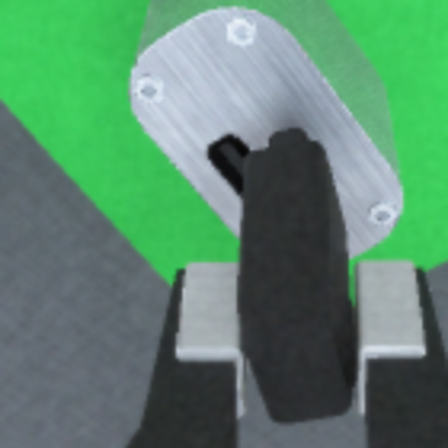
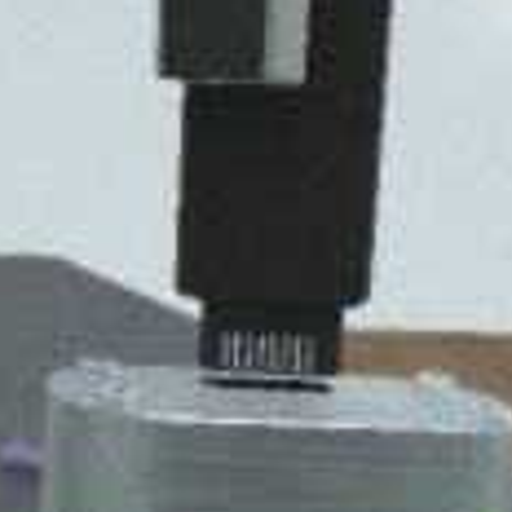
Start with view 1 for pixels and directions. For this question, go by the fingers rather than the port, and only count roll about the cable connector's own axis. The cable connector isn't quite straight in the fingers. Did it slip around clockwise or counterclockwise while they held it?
It slipped around counterclockwise, 12.6 degrees.

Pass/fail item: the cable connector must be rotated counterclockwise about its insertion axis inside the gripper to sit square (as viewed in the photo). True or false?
False

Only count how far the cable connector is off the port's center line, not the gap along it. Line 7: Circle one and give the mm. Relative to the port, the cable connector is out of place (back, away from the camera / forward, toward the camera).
Forward, toward the camera, 3 mm

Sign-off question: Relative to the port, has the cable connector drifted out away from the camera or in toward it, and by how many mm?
In toward the camera, 3 mm

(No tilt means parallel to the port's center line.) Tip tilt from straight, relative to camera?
2.4° toward the camera.

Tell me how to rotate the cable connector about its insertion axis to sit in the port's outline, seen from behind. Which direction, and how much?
Counterclockwise, 20.7 degrees

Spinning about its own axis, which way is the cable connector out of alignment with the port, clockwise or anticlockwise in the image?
It's out clockwise.

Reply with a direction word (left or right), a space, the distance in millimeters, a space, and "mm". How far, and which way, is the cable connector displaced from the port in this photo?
right 8 mm

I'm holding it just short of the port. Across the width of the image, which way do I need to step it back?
To the left.

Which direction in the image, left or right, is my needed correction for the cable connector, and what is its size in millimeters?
Left, 8 mm
